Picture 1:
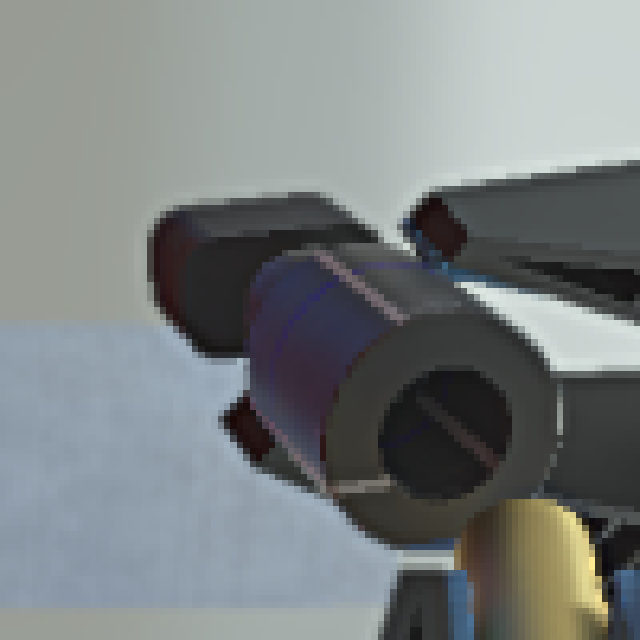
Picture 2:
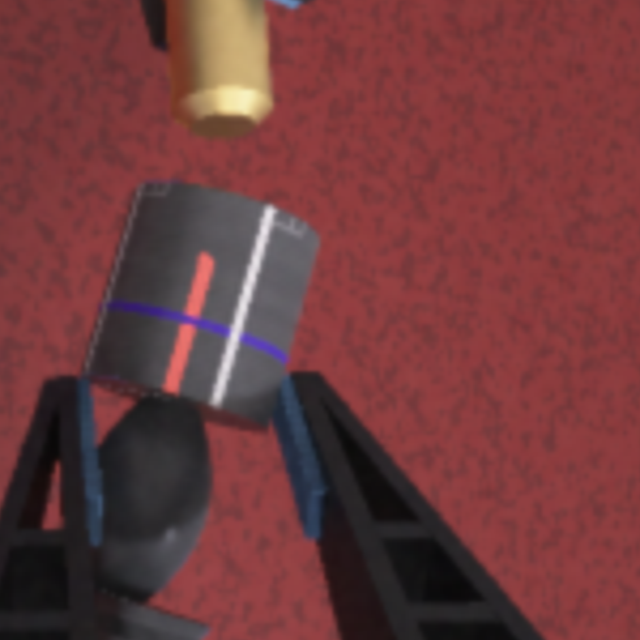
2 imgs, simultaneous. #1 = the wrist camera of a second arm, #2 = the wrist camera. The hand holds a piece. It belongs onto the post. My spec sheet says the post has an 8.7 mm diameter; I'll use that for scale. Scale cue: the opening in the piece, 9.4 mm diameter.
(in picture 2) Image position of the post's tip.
(223, 126)
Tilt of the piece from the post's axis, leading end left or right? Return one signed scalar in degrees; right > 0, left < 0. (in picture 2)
19
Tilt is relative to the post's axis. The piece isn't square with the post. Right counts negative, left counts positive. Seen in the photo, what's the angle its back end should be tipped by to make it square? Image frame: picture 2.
-19°
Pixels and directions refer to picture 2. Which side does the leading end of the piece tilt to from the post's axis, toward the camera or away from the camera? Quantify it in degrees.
Toward, 6 deg
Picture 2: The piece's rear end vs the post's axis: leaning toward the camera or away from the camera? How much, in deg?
Away, 6 deg
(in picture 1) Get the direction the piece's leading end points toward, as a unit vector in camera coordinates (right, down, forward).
[0.31, 0.31, -0.90]
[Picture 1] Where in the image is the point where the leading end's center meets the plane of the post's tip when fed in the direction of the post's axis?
(450, 477)
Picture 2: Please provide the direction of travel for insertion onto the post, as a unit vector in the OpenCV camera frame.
[-0.02, -0.94, 0.33]
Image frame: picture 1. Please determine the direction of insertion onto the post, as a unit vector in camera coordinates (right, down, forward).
[0.00, 0.46, -0.89]
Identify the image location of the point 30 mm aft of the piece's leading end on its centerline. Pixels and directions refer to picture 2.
(132, 543)
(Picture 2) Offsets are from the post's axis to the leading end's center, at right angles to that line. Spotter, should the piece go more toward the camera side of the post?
Yes
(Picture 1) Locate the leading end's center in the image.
(445, 434)
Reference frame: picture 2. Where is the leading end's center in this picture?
(226, 214)
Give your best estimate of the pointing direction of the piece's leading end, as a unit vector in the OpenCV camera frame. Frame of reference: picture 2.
[0.29, -0.94, 0.17]
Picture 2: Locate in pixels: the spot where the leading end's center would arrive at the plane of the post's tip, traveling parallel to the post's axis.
(223, 157)
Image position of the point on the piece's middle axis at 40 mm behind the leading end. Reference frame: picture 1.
(267, 274)
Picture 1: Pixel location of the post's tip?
(520, 543)
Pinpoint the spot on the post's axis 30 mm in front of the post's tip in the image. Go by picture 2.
(246, 473)
